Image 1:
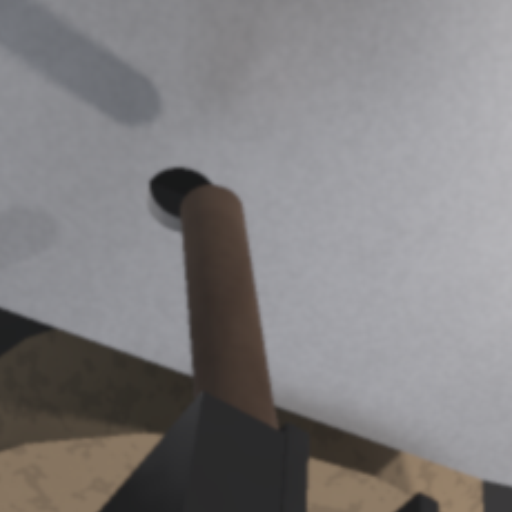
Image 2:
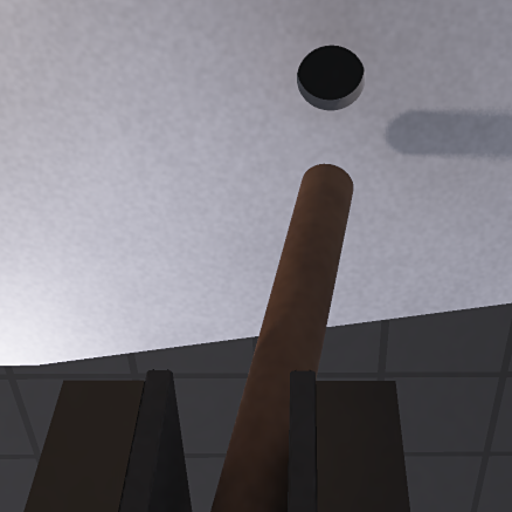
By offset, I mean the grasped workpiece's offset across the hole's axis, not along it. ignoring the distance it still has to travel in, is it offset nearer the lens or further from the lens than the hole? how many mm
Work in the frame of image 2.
further from the lens, 6.0 mm
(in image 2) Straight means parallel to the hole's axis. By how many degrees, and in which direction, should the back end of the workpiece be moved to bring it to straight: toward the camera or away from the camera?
3°, toward the camera
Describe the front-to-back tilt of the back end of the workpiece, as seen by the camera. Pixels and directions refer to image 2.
Leaning away from the camera
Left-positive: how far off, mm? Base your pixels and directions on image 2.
0.7 mm
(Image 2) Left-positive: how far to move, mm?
-0.7 mm
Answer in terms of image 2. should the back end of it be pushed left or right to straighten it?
right
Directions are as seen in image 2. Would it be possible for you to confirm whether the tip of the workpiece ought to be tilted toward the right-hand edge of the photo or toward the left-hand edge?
It ought to be tilted toward the left-hand edge.
